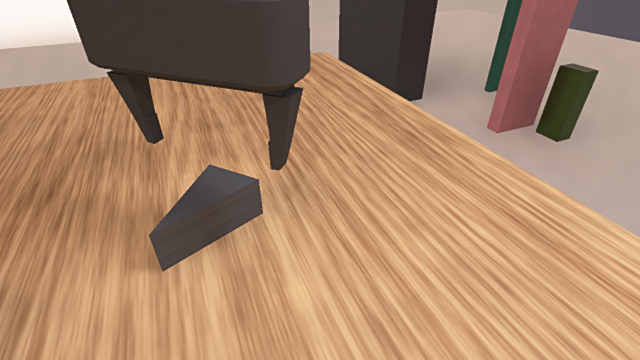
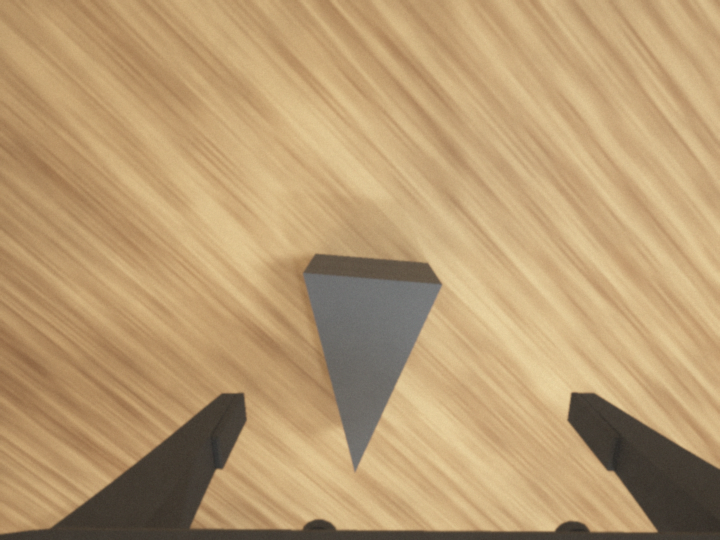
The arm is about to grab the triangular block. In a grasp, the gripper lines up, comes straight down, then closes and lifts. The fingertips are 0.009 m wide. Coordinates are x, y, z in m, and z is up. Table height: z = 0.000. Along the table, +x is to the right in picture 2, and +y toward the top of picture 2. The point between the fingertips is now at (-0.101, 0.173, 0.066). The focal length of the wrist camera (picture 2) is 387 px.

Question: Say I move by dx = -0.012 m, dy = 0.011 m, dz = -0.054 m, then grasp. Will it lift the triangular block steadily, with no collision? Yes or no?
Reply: Yes
